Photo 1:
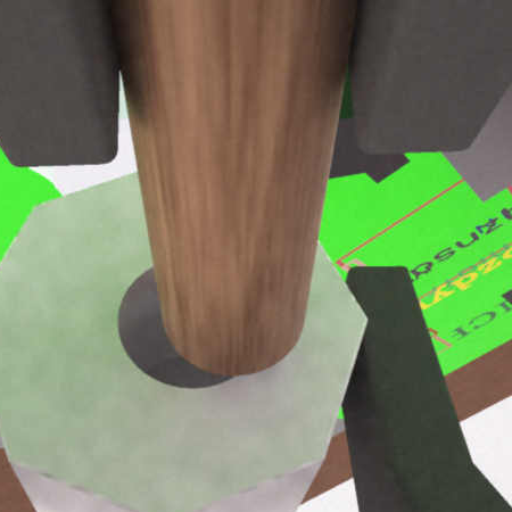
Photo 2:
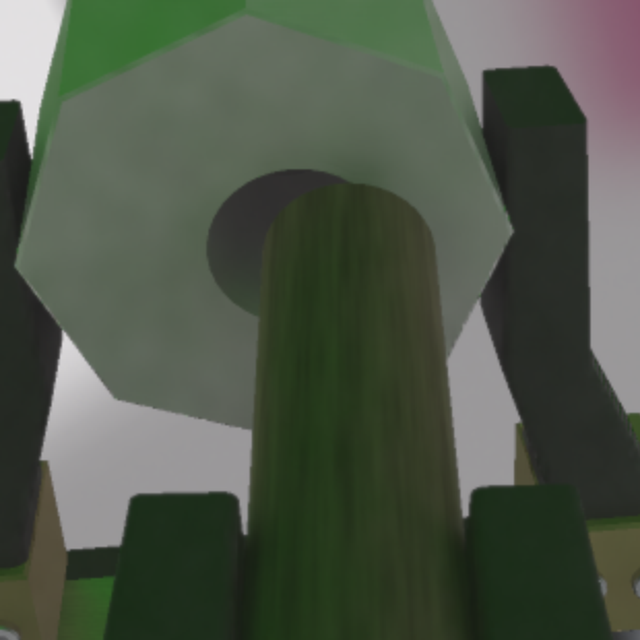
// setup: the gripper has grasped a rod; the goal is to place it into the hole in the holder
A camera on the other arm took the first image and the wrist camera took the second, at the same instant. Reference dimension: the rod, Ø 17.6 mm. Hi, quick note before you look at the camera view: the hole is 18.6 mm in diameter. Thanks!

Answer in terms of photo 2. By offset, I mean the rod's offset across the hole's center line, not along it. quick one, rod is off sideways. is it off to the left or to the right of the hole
to the right
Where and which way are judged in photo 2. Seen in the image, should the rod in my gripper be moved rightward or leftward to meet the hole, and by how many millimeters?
Leftward, 5.2 mm
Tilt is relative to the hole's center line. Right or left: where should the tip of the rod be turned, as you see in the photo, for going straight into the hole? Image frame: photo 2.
left
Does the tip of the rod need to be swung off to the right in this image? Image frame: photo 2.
No.
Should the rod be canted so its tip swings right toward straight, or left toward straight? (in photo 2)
Left
